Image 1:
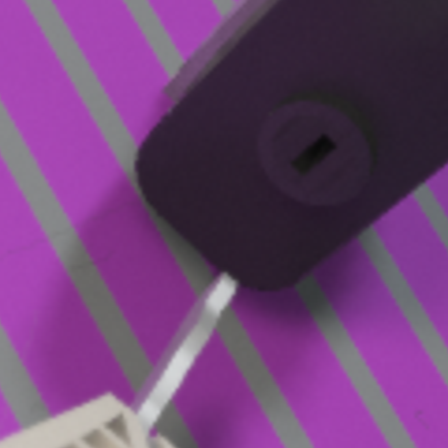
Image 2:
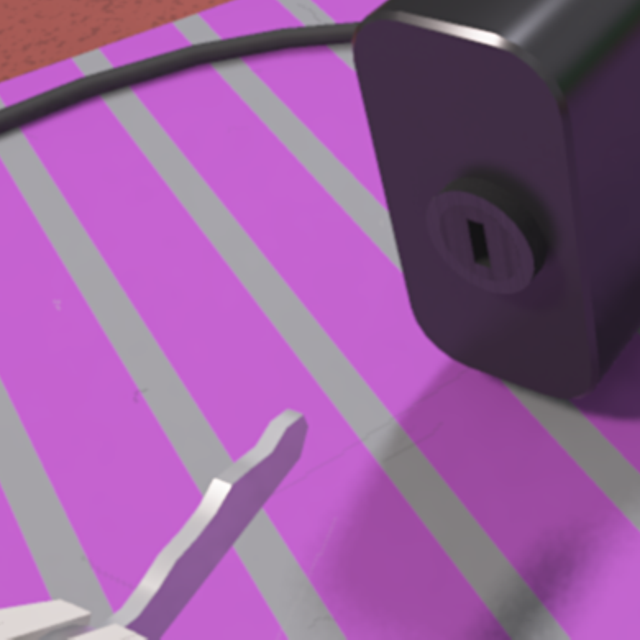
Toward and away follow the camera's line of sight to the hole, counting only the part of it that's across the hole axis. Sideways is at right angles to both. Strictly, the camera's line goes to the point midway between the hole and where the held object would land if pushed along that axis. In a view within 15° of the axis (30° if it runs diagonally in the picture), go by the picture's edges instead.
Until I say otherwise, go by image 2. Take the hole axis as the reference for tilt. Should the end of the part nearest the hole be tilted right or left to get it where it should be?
right
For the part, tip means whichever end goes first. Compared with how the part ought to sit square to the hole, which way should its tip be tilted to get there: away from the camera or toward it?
Away from the camera
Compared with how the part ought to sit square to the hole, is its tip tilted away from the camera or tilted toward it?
Toward it
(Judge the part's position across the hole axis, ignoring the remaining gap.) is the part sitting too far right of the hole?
no
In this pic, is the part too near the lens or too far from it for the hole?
Too near
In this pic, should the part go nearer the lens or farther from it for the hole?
Farther
